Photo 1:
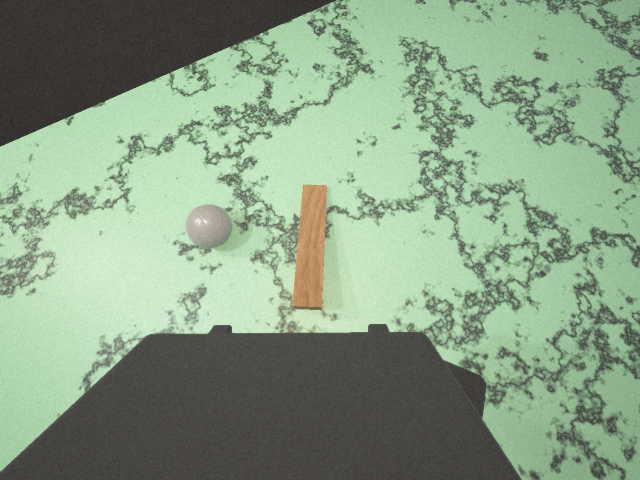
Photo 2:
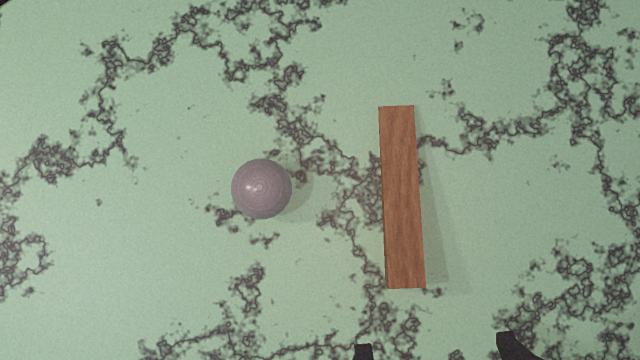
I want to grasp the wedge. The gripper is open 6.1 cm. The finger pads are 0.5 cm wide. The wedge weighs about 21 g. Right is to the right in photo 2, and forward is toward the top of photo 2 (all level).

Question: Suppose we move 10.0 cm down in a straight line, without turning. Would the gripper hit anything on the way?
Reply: No
